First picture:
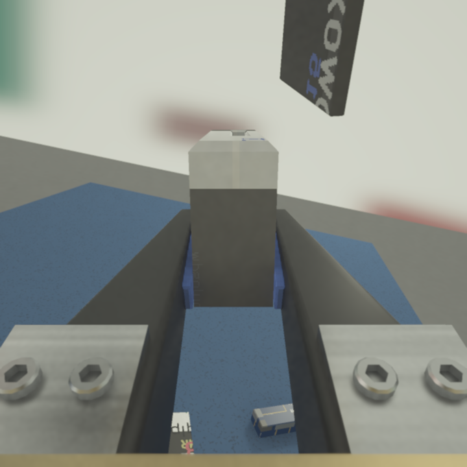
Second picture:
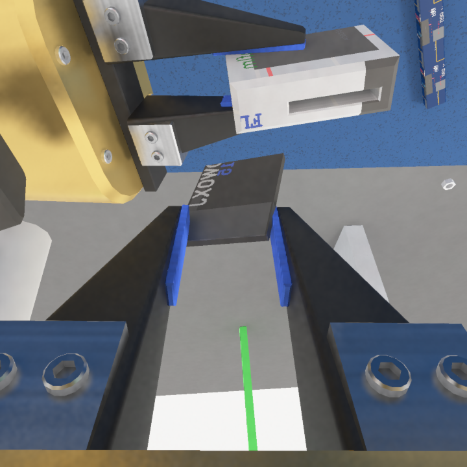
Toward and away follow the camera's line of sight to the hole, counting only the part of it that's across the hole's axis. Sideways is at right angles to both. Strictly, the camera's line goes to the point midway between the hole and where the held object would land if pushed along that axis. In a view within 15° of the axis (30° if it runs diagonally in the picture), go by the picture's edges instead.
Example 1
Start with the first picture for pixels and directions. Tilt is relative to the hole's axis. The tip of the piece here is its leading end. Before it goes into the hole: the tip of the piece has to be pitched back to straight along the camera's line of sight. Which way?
Toward the lens
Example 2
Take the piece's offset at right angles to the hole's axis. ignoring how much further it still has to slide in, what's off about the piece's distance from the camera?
it's too close
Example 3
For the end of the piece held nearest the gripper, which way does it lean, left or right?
right
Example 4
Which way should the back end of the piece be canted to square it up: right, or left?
It should be canted left.
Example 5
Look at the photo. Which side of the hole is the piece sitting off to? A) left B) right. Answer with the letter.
B
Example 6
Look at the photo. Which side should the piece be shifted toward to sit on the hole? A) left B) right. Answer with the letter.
A
